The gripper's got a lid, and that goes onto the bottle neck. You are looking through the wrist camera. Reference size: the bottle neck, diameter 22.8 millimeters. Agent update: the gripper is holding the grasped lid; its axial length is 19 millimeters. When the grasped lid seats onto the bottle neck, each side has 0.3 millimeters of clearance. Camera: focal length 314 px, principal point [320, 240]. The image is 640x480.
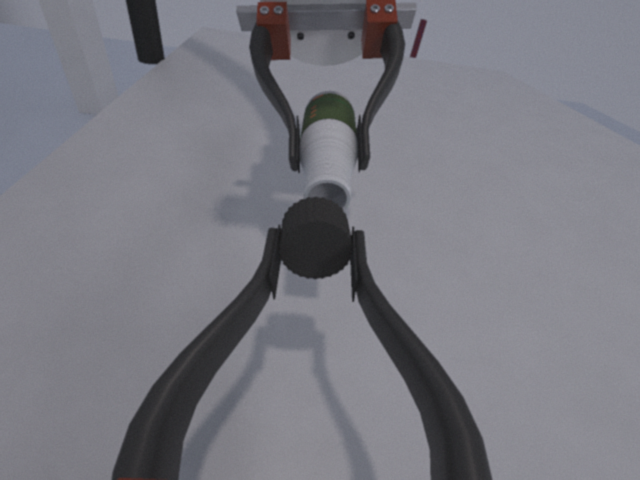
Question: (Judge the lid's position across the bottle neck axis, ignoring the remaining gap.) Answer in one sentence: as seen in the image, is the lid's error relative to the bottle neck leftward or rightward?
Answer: Its error is leftward.
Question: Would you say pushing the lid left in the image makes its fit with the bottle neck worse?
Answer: Yes
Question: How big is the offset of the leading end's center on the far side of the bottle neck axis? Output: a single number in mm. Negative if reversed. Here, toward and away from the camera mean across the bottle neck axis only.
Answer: 1.9
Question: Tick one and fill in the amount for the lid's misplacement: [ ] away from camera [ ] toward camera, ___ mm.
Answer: Away from camera, 1.9 mm
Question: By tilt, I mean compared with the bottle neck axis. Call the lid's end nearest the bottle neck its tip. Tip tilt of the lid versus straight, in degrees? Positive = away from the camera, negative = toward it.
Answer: +10°
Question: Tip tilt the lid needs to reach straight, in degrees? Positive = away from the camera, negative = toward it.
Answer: -10°
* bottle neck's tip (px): [327, 198]
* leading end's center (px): [315, 225]
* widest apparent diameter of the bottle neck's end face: 46 px
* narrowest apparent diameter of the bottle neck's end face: 36 px
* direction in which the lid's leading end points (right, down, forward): [-0.04, -0.59, 0.80]
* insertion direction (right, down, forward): [0.03, -0.72, 0.69]
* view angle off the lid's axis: 34 deg
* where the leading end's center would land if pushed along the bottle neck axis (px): [316, 201]
